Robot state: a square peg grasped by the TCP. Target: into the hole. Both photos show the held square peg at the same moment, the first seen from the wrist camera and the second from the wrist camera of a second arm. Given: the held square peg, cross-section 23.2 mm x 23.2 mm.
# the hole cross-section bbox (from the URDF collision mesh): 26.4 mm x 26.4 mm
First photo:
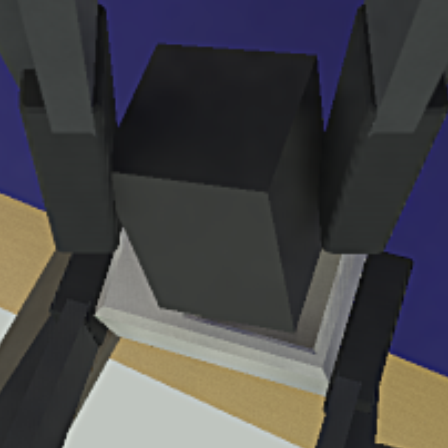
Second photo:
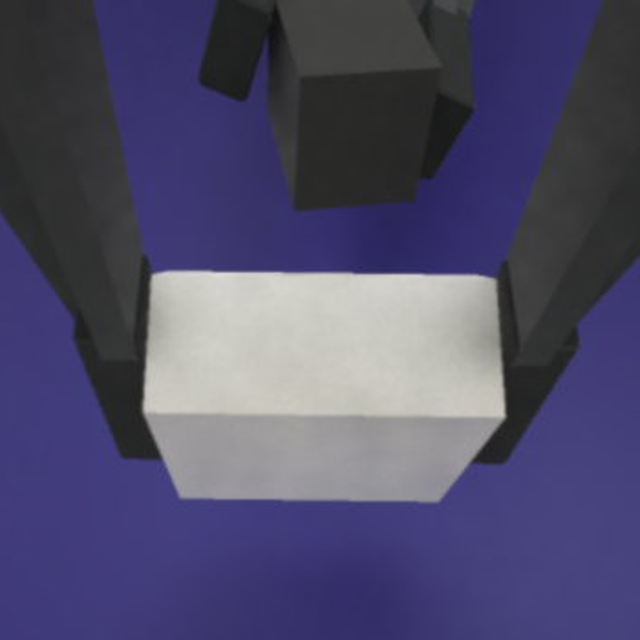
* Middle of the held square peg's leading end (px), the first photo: (246, 261)
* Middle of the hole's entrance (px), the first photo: (268, 269)
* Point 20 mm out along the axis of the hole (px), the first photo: (263, 238)
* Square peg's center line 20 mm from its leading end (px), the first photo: (226, 182)
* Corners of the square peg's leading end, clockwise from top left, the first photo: (203, 197), (332, 215), (294, 333), (159, 308)
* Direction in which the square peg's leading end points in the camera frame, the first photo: [0.22, 0.47, 0.85]
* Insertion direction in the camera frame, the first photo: [0.16, 0.17, 0.97]
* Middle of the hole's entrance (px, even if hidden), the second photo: (359, 332)
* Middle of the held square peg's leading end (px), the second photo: (362, 144)
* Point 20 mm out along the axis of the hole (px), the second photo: (357, 232)
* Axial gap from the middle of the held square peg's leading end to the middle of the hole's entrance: 31 mm
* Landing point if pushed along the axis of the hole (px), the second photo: (365, 306)
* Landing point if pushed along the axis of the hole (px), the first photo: (258, 306)
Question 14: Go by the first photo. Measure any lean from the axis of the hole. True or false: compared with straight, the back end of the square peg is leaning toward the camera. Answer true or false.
false
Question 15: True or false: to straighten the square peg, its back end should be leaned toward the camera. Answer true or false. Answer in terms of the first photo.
true
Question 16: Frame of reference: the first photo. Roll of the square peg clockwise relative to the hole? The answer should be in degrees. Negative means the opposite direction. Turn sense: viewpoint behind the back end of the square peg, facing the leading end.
-1.9
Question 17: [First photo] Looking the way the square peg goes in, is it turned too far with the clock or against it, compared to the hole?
Against it
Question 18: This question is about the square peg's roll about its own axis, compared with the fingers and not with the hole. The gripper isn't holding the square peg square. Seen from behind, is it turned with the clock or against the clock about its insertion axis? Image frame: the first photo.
It's turned with the clock.
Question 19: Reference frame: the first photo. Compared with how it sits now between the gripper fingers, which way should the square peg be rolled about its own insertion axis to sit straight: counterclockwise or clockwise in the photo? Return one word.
counterclockwise
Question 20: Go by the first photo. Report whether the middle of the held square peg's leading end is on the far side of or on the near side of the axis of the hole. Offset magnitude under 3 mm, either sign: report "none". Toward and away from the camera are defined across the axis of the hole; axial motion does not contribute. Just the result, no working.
Near side
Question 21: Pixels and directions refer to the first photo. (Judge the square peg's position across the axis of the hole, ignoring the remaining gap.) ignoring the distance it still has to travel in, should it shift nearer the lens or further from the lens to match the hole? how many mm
further from the lens, 7 mm
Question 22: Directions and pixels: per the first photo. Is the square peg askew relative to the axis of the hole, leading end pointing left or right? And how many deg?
0.6 degrees right
